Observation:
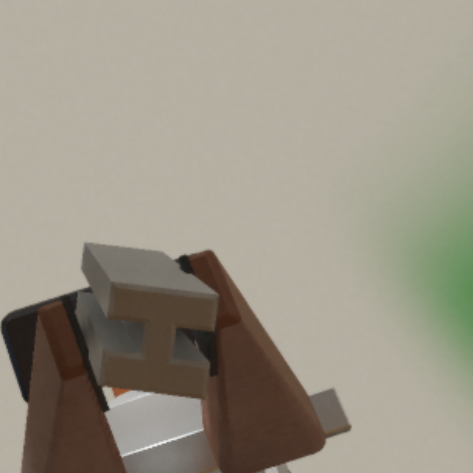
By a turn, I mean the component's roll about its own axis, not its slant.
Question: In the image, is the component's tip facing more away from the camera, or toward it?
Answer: Toward
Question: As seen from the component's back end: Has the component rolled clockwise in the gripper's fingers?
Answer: No
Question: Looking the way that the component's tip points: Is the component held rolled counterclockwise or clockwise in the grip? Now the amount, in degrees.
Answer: 26 degrees counterclockwise
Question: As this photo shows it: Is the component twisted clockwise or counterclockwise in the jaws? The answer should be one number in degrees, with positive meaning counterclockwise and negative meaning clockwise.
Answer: -26
